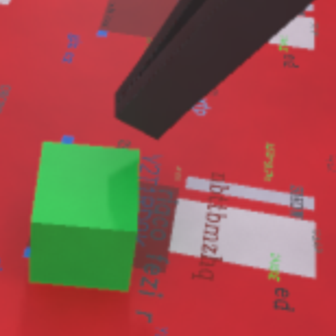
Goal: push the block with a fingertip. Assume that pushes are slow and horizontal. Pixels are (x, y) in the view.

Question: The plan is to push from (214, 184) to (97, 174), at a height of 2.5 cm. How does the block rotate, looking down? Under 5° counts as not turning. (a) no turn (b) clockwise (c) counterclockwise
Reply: c
